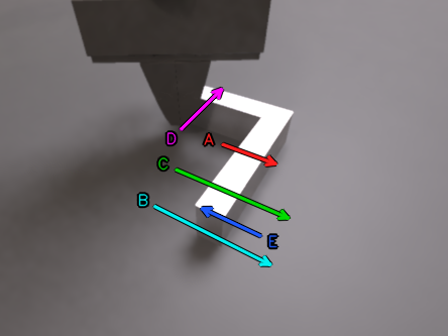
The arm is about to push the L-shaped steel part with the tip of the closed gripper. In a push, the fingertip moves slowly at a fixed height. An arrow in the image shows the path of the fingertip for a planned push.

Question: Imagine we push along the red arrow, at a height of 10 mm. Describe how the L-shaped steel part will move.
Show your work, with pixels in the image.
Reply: The push goes from [222, 144] to [275, 163].
In the image, it goes mostly right.
The center of mass is at [235, 142]. Projected to the push's height, it's at [235, 147].
The push's line passes through the center of mass.
Pushing right, through the center of mass, slides it with almost no turn.
Answer: It slides along with almost no turn.
